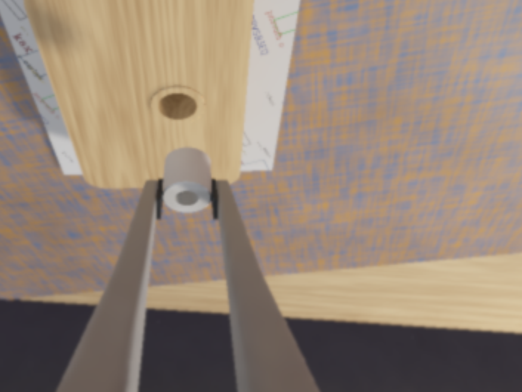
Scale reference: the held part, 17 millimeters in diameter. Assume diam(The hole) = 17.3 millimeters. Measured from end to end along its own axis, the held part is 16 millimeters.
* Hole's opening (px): (177, 106)
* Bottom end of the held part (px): (187, 163)
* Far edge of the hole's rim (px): (177, 119)
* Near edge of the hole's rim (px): (177, 92)
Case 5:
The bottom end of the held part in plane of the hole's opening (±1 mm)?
No
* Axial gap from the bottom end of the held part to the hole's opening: 37 mm
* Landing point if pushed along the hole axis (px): (187, 92)
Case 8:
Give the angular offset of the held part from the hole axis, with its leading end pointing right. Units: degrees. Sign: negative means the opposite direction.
2
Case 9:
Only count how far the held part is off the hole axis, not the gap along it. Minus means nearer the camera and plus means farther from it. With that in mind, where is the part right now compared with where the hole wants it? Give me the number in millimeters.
-9 mm
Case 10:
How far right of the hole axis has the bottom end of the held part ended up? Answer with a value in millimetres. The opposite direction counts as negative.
4
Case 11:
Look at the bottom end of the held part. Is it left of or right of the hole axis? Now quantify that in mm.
Right, 4 mm
